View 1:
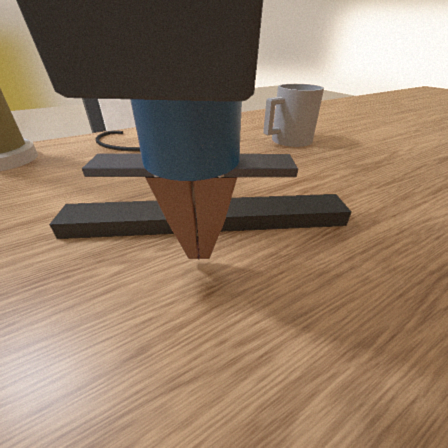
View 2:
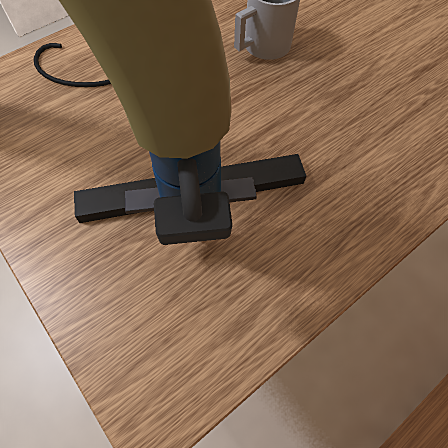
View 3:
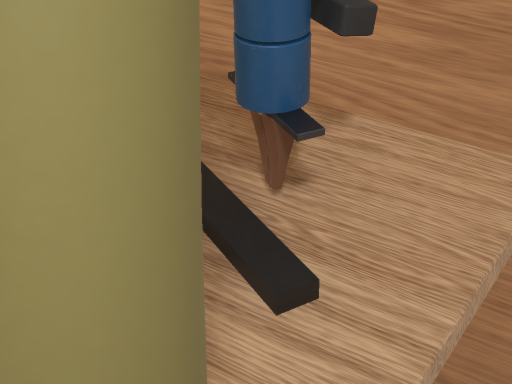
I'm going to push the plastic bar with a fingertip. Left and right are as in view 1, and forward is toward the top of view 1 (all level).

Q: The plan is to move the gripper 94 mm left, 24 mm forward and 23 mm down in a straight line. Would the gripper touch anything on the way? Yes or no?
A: Yes
